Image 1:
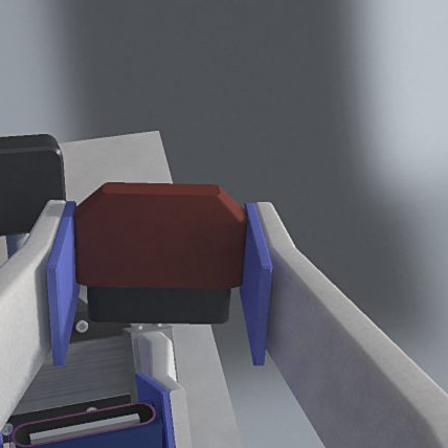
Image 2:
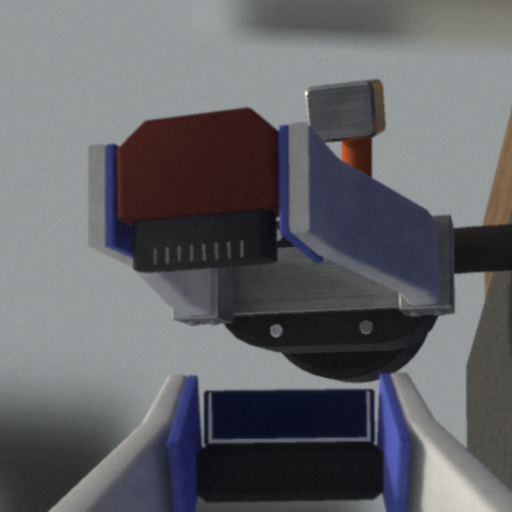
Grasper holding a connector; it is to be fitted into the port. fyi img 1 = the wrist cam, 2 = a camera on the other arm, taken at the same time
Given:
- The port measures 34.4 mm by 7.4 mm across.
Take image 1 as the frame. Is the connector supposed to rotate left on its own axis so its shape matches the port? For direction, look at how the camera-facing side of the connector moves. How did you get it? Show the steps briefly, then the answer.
Across its leading end, its midline runs from [88, 315] to [228, 317]
Matched to the port, that would run from [89, 326] to [224, 307]
So it's rolled about 16° left
So: no
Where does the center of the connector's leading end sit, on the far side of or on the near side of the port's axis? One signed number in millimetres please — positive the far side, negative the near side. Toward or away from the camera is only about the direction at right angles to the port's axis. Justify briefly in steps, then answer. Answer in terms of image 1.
Image 1: leading end at [158, 316], port at [85, 423]
Image 2: leading end at [204, 265], port at [289, 390]
Let g be the gap along the axis, d the offset away from image 1's camera, and s the offset to the right in image 1
s ≈ 18.1 mm
In image 1 it looks 23.2 mm out along the axis: 0.76 g + 0.65 d - 0.04 s = 23.2
In image 2 it looks 27.9 mm out along the axis: 1.0 g + 0.04 d - 0.01 s = 27.9
Solving: g = 27.9 mm, d = 4.2 mm
So: 4.2
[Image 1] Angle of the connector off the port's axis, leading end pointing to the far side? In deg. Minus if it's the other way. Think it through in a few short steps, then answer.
Leading end at [158, 316]
30 mm back along its center line: [161, 200]
If it were straight, that would be at [160, 201]
The difference has a component of 0.8 px to the far side
At about 1.82 px/mm, that's 0.8 / 1.82 = 0.4 mm
Its rear end leans asin(0.4 / 30) = 1° that way, so its leading end points to the near side
So: -1
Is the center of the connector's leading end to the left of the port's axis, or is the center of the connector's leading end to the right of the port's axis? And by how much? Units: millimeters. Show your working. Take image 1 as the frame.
Leading end at [158, 316], port at [85, 423]
Gap along the axis ≈ 28.0 mm
Pushed straight in, it lands at [157, 409]
Its miss has a component of 72.5 px right
Scale that way ≈ 4.0 px/mm
Offset = 72.5 / 4.0 = 18.1 mm
So: 18.1 mm right
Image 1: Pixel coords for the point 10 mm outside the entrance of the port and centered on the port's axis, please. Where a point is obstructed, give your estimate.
[84, 391]
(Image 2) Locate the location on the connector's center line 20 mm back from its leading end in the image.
[202, 176]
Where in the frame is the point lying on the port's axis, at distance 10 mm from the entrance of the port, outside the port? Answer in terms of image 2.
[288, 345]
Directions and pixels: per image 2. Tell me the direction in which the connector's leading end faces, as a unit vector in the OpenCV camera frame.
[0.02, 1.00, -0.03]
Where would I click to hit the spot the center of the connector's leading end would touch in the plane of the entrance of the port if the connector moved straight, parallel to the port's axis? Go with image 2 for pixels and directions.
[204, 391]
